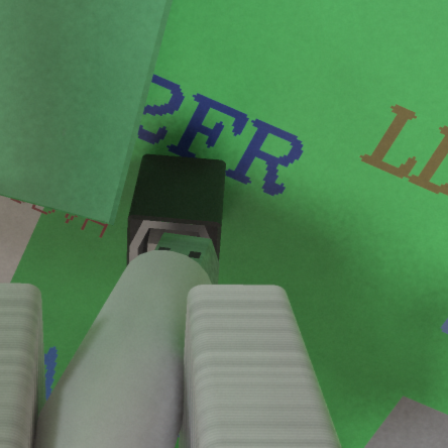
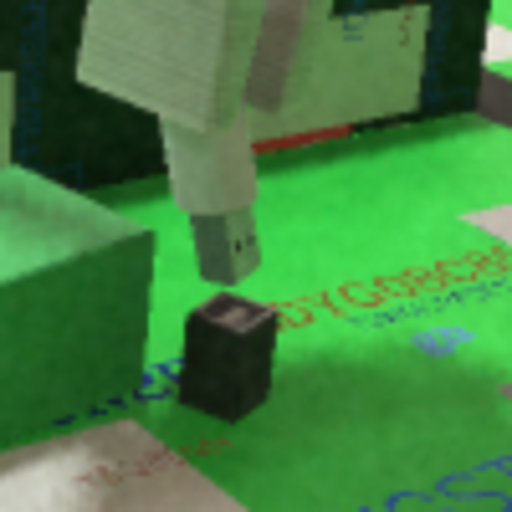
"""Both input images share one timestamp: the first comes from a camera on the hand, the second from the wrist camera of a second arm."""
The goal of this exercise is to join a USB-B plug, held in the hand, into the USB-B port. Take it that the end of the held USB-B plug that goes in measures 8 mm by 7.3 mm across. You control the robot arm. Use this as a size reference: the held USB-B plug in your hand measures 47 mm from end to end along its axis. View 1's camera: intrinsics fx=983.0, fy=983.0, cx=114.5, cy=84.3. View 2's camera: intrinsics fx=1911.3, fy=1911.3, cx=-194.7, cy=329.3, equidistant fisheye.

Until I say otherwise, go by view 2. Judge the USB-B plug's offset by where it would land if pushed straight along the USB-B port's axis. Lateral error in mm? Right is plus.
-1.3 mm
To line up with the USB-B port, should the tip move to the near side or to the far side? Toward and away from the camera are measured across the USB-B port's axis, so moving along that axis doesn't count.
Near side
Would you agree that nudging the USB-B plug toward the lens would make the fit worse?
No
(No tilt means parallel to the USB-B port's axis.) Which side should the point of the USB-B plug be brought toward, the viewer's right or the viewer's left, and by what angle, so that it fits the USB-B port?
The viewer's left, 14°
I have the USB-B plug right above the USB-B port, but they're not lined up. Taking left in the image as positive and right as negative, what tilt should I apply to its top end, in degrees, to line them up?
-14°
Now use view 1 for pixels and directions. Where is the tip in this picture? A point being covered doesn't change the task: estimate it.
[185, 263]
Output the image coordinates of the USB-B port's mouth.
[172, 256]
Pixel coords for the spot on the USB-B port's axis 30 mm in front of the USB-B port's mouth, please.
[145, 437]
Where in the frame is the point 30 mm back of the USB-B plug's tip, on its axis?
[128, 391]
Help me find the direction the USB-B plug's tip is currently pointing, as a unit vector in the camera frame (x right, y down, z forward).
[0.24, -0.21, 0.95]
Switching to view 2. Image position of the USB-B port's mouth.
[233, 310]
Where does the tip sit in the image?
[229, 274]
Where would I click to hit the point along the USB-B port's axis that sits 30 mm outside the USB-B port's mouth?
[252, 127]
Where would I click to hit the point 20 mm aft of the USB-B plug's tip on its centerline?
[209, 153]
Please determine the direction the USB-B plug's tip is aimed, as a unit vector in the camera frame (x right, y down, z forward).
[0.23, 0.89, 0.38]
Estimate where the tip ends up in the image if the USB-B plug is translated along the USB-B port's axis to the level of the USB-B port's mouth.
[226, 301]
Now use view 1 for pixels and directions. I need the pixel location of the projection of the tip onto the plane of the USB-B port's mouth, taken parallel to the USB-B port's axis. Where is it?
[188, 241]
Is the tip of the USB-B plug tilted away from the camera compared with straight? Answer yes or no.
yes
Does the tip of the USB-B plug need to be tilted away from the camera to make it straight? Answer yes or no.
no
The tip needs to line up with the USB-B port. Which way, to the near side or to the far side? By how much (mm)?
Far side, 2.6 mm
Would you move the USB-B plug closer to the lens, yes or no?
No
